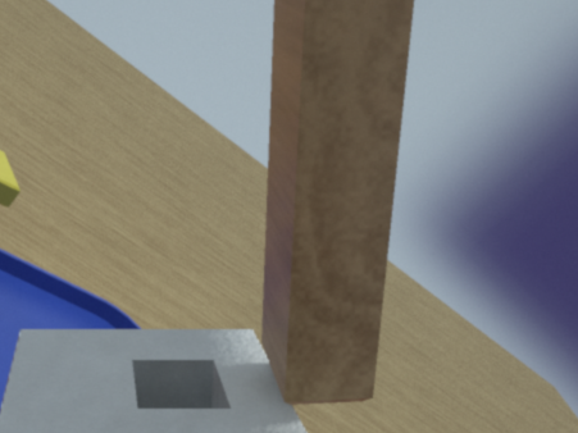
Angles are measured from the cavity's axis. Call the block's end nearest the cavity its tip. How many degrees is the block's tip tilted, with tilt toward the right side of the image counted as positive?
2°

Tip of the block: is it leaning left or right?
Right.

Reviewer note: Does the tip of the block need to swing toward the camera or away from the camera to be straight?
The tip needs to swing 7° toward the camera.

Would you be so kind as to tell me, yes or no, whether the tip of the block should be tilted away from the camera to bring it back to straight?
No

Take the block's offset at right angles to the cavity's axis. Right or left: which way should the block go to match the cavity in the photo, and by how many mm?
Left, 17.0 mm
